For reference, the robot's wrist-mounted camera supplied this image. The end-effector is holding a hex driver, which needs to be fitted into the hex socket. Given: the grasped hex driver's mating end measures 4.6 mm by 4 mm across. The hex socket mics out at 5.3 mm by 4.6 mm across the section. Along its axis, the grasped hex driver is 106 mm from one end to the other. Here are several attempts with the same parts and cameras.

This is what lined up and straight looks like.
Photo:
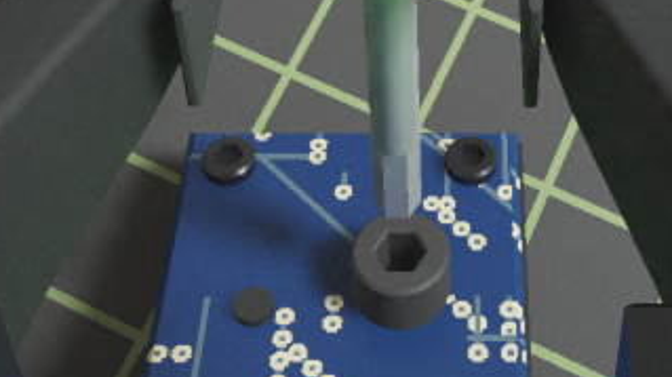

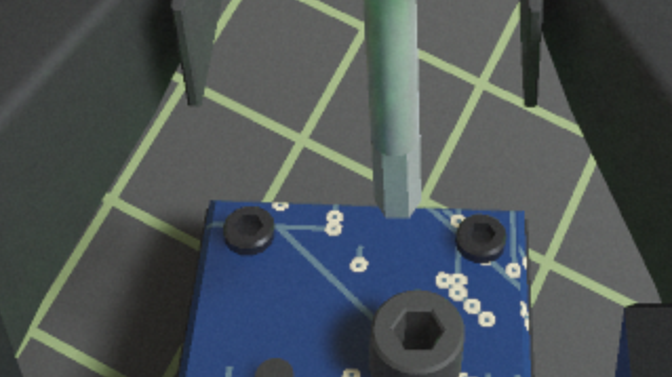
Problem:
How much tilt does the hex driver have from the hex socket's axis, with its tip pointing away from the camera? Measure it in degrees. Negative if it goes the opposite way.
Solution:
0
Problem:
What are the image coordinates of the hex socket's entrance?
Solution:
[417, 328]

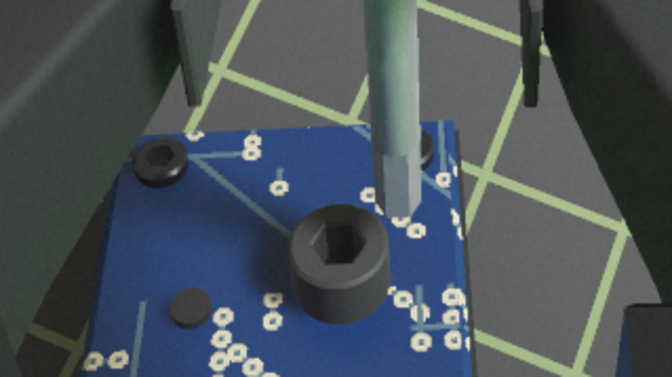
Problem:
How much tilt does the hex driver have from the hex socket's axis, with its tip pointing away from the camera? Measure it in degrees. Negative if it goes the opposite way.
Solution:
0
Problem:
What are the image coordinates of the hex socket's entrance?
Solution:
[338, 242]

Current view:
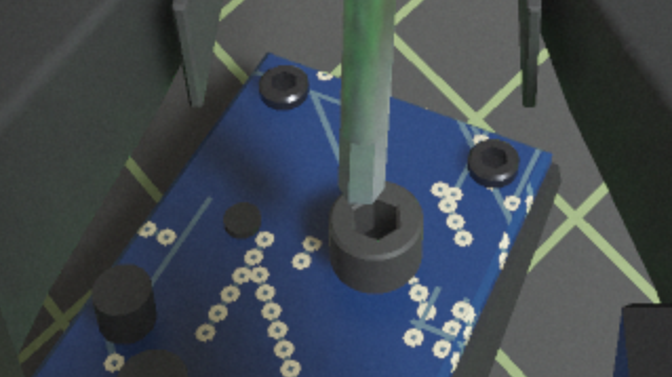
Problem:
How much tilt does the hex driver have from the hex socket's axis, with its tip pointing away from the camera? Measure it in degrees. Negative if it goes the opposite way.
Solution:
1
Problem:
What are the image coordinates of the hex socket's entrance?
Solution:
[375, 217]

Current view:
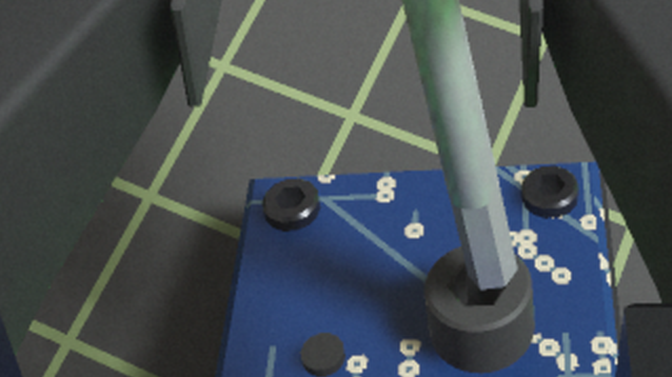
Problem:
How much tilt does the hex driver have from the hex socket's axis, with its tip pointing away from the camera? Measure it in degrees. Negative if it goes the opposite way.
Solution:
-7
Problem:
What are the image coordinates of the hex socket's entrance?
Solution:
[477, 283]

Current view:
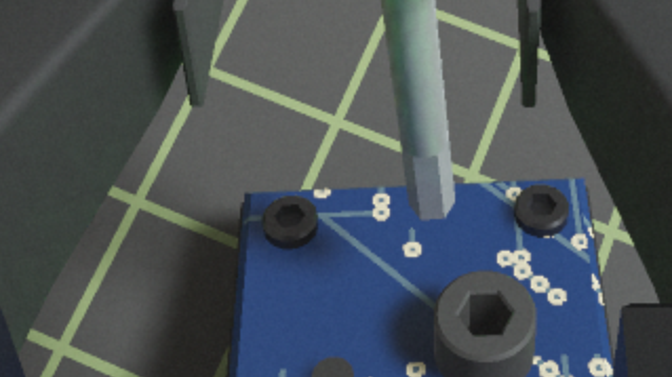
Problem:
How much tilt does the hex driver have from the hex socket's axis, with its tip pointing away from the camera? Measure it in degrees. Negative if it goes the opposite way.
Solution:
0
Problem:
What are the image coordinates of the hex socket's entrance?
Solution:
[485, 312]

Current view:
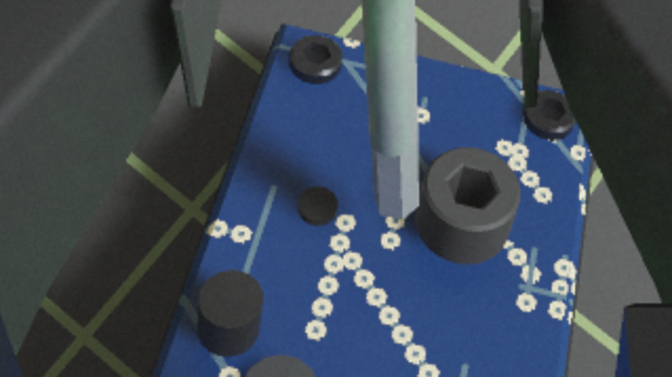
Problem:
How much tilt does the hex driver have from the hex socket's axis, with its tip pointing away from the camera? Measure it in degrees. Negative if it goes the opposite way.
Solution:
-1
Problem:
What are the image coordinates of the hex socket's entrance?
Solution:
[472, 185]

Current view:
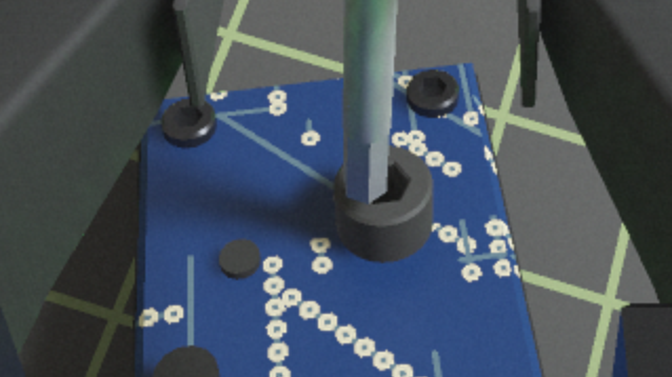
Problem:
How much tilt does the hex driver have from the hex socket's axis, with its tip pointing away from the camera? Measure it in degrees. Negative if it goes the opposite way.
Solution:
3
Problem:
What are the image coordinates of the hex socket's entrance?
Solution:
[383, 182]
